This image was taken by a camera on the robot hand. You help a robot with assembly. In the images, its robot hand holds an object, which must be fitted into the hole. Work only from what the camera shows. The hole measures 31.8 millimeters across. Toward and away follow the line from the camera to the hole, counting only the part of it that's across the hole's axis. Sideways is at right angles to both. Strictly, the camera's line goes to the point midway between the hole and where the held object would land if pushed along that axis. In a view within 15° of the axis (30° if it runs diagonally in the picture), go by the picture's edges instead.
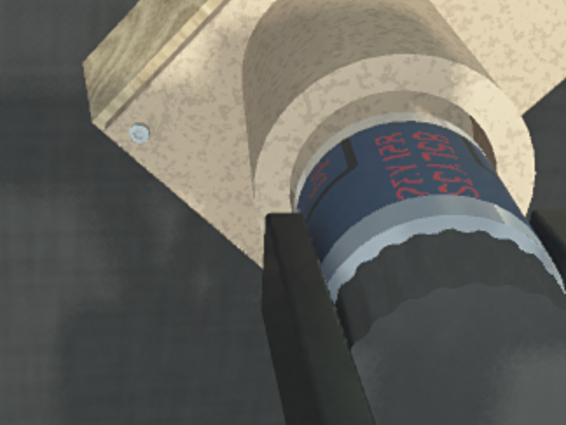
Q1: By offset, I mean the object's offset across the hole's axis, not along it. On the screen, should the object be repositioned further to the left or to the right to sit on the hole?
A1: It should be repositioned further to the right.
